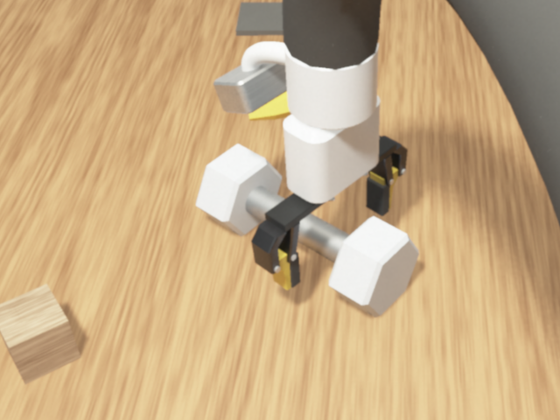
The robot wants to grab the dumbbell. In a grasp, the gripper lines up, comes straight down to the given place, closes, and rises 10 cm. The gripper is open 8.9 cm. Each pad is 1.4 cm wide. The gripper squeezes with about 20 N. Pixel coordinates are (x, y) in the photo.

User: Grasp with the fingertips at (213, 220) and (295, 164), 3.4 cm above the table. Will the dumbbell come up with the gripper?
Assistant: No
